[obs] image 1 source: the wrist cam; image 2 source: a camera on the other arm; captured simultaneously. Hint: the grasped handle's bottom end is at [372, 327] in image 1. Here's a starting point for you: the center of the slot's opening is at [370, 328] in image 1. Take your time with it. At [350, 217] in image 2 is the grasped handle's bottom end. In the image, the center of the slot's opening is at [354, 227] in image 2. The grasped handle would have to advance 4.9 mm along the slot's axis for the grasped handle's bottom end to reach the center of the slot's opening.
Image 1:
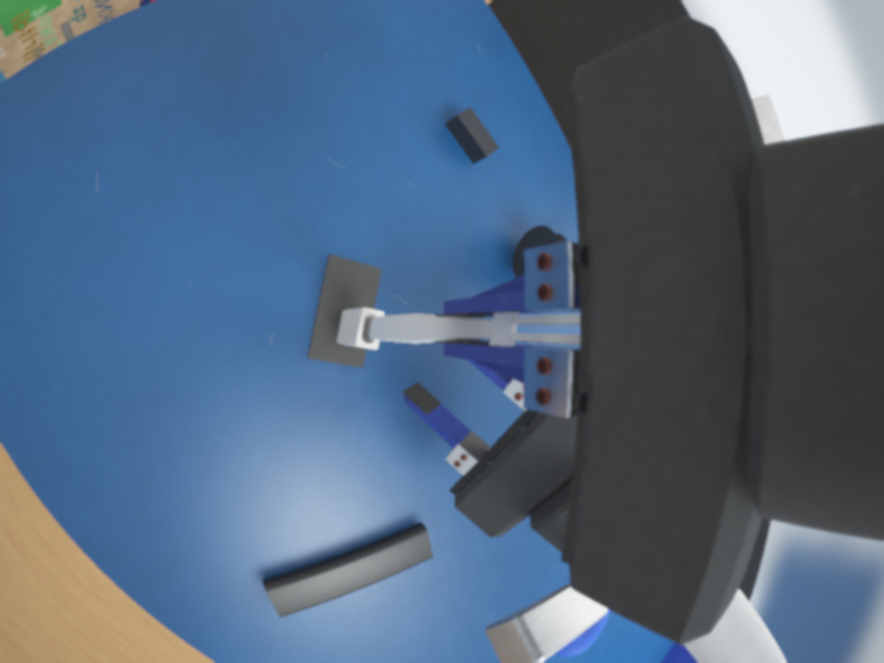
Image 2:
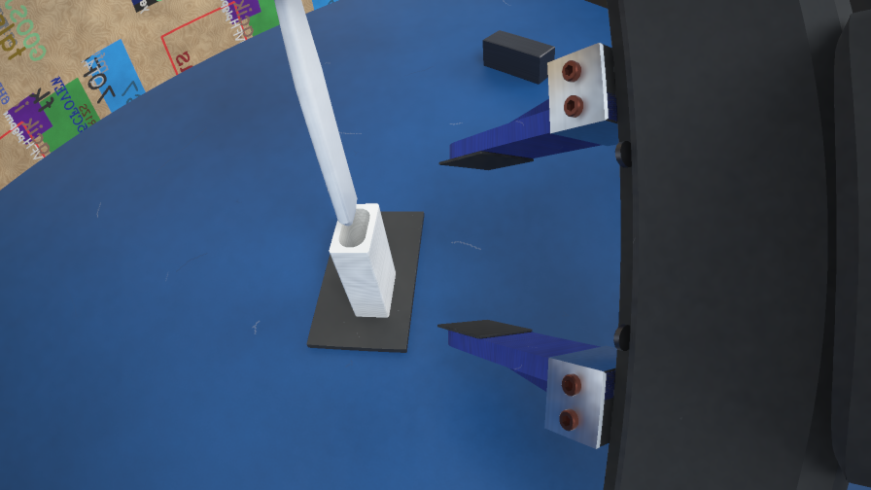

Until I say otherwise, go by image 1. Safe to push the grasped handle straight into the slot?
Yes. It's lined up and straight, so slide it straight in.
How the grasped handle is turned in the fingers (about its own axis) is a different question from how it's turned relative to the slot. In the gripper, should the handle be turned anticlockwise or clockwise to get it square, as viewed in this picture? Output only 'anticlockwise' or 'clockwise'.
anticlockwise
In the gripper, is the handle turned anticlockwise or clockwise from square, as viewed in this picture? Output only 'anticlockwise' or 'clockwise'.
clockwise
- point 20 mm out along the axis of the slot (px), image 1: [383, 328]
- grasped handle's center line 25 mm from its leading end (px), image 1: [389, 328]
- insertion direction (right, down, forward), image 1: [-0.50, 0.00, 0.86]
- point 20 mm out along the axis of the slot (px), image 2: [341, 185]
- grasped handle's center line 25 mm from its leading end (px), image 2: [333, 162]
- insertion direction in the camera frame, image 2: [0.09, 0.64, 0.76]
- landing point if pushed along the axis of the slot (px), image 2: [353, 226]
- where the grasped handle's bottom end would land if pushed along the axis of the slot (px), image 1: [369, 327]
